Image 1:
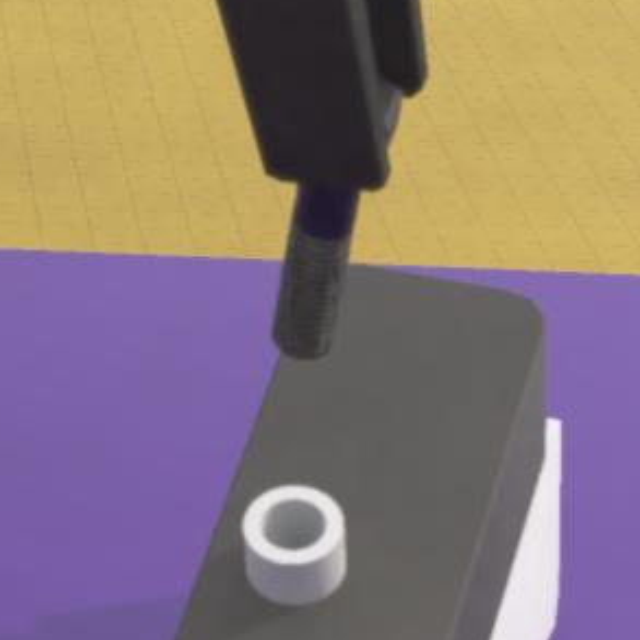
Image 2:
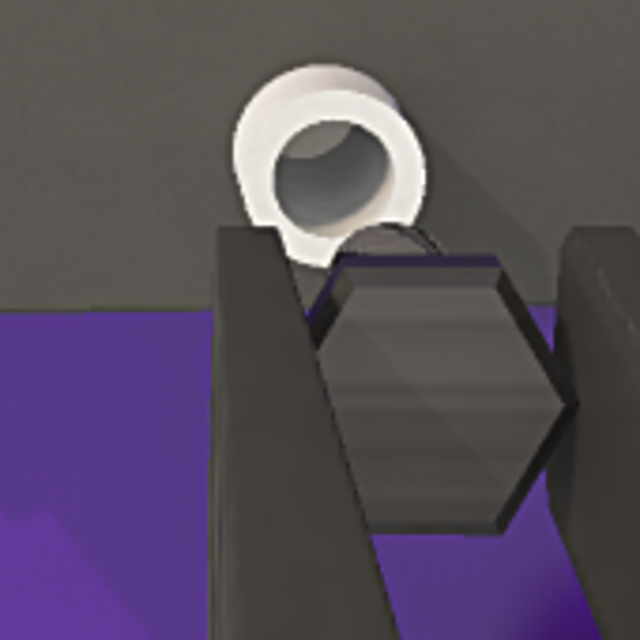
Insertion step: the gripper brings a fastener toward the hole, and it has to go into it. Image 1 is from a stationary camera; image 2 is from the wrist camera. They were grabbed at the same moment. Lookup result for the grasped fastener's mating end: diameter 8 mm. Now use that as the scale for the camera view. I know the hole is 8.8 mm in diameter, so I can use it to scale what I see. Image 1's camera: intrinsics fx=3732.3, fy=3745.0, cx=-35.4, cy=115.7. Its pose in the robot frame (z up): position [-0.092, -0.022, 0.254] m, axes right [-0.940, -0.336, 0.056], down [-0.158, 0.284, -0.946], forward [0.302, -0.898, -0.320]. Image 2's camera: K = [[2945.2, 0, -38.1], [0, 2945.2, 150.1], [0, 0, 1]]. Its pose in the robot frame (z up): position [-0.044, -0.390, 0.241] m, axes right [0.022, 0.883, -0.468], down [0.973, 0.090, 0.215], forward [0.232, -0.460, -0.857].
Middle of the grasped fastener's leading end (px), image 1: (301, 338)
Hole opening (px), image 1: (293, 524)
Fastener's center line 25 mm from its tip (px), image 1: (328, 193)
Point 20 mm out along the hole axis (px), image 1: (286, 424)
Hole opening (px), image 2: (333, 179)
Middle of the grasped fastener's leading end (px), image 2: (389, 285)
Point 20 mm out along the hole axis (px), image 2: (365, 253)
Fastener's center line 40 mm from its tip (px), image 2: (423, 399)
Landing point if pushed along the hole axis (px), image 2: (327, 145)
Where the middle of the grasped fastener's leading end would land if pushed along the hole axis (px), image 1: (312, 525)
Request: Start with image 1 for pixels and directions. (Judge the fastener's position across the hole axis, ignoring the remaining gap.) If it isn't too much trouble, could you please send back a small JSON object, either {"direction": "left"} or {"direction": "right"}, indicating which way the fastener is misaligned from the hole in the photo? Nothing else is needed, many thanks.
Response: {"direction": "right"}
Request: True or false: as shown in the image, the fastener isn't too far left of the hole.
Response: True
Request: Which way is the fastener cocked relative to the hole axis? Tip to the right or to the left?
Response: Left
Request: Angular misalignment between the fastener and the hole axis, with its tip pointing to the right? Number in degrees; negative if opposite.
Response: -9.6
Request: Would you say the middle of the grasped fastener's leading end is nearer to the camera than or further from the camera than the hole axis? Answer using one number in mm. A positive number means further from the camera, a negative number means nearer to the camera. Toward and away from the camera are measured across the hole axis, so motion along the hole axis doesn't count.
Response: -0.3
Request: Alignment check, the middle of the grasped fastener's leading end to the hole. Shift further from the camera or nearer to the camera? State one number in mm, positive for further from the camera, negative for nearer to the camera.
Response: 0.3
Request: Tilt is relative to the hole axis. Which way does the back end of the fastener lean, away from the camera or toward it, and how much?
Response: Away from the camera, 2.0 degrees.
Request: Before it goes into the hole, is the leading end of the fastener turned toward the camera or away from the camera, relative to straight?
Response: toward
